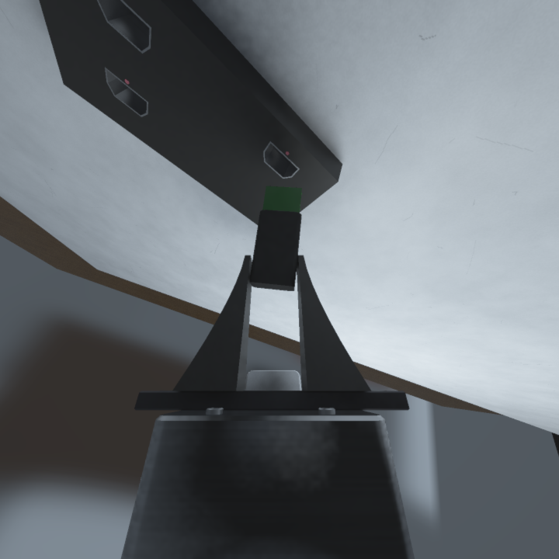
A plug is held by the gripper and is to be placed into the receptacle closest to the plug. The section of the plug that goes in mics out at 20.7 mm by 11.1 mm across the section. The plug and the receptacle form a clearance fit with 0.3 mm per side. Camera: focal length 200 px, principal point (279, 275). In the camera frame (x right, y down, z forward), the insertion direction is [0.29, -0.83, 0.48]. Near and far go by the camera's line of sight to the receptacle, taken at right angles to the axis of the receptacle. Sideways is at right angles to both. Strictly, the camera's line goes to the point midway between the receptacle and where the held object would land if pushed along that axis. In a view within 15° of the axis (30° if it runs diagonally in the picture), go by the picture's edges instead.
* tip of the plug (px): (284, 192)
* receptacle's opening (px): (279, 163)
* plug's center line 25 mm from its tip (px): (279, 230)
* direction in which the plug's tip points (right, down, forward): [0.11, -0.96, 0.25]
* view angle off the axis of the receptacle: 35°
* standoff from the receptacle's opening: 17.5 mm
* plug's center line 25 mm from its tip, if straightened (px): (271, 221)
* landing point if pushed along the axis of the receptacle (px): (291, 175)

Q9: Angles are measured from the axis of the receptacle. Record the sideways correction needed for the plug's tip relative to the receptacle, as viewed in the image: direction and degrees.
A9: Right, 15°

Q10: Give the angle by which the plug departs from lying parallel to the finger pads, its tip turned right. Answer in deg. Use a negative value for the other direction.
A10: 7

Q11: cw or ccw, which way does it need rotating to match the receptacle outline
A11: cw

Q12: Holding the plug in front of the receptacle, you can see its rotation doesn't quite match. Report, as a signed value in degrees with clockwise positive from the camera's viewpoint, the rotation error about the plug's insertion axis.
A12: -36 degrees

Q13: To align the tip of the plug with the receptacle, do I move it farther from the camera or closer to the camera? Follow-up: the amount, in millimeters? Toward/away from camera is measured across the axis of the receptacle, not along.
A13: 2.9 mm closer

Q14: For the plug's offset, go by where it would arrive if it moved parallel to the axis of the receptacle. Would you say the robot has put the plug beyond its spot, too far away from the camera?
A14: Yes

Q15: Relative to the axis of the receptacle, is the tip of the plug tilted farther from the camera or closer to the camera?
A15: closer

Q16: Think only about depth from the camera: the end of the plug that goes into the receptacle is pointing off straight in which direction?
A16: Toward the camera
